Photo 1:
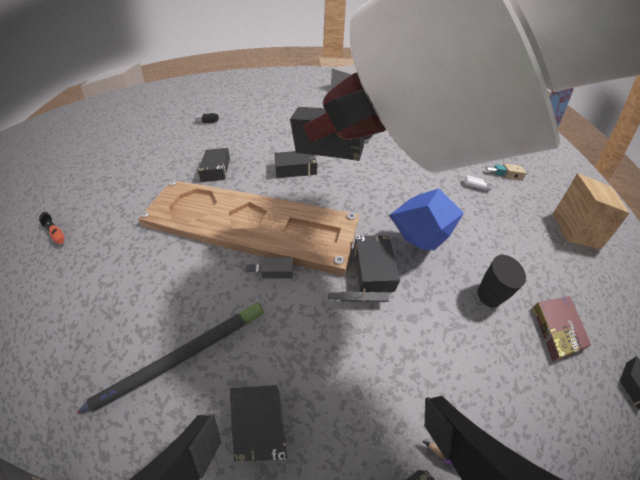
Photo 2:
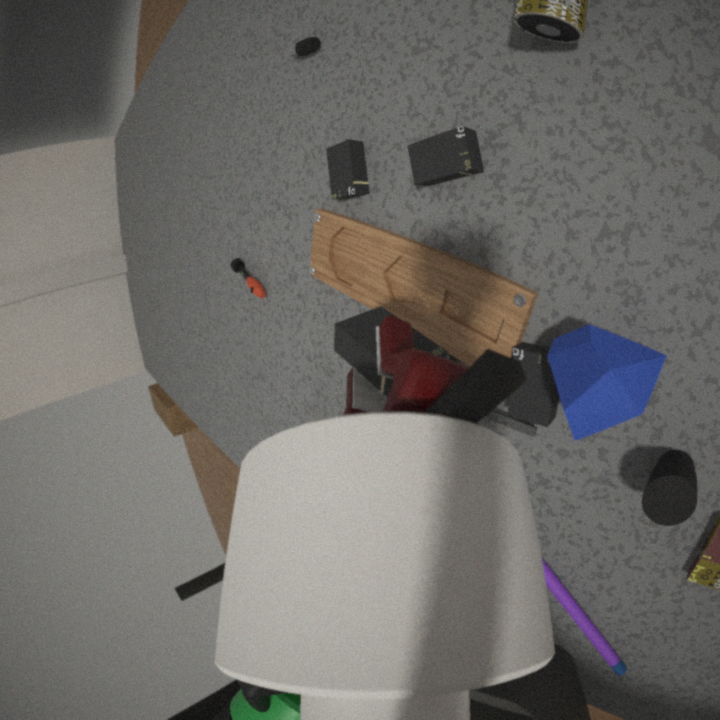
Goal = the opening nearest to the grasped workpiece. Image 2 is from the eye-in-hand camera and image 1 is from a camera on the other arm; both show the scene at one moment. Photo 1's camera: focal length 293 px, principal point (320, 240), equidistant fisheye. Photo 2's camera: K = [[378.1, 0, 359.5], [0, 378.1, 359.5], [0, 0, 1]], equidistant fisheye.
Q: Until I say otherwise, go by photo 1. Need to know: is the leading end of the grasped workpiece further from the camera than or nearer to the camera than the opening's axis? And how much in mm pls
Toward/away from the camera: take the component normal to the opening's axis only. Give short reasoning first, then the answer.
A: Photo 1: leading end at (329, 149), opening at (312, 229)
Photo 2: leading end at (409, 340), opening at (470, 315)
Let g be the gap along the axis, d the offset away from photo 1's camera, and s the offset to the right in photo 1
s ≈ 9.4 mm
In photo 1 it looks 47.7 mm out along the axis: 0.69 g + 0.72 d - 0.02 s = 47.7
In photo 2 it looks 26.9 mm out along the axis: 0.54 g - 0.4 d - 0.74 s = 26.9
Solving: g = 65.5 mm, d = 3.8 mm
So: 3.8 mm further
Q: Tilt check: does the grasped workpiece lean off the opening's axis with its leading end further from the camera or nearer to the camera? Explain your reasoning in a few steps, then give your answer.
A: If it were straight, the grasped workpiece would be seen about 60° from end-on
It's seen about 52° from end-on
Its rear end leans 60 - 52 = 8° nearer to the camera, so its leading end points further from the camera
So: further
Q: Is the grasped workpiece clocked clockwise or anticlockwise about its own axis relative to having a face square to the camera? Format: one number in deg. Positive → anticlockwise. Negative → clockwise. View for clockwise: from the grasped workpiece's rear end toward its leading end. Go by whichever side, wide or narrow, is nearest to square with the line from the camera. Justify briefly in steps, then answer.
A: Across its leading end, its midline runs from (299, 146) to (361, 153)
Square to the camera, that would run from (297, 152) to (362, 147)
So it's rolled about 18° clockwise
So: -18
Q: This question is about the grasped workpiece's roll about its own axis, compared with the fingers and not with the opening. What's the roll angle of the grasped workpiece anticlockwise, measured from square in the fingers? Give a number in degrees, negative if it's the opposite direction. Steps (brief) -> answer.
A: Across its leading end, its midline runs from (299, 146) to (361, 153)
Square in the fingers, that would run from (304, 140) to (357, 160)
So it's rolled about 20° anticlockwise
So: 20
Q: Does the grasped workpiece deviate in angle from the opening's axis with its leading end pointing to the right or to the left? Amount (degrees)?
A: 6° right
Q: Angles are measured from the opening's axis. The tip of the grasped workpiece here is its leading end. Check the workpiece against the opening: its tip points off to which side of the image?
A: Right
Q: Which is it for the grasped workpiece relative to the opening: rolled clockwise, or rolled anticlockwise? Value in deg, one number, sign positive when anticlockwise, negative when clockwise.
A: -2
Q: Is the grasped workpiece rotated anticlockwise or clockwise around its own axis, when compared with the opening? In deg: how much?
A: 2° clockwise
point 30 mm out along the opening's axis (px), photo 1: (312, 197)
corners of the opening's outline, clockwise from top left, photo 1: (289, 217), (341, 227), (336, 242), (283, 231)
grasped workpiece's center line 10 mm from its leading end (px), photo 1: (328, 136)
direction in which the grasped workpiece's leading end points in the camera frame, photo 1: [0.08, 0.57, 0.82]
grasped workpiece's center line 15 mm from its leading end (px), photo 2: (382, 353)
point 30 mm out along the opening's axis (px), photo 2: (439, 327)
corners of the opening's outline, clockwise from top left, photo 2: (445, 289), (504, 318), (496, 343), (439, 313)
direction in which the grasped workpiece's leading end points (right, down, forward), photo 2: [0.79, -0.36, 0.50]
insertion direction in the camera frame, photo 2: [0.73, -0.27, 0.63]
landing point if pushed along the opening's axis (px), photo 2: (485, 312)
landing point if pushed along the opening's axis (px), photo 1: (325, 226)
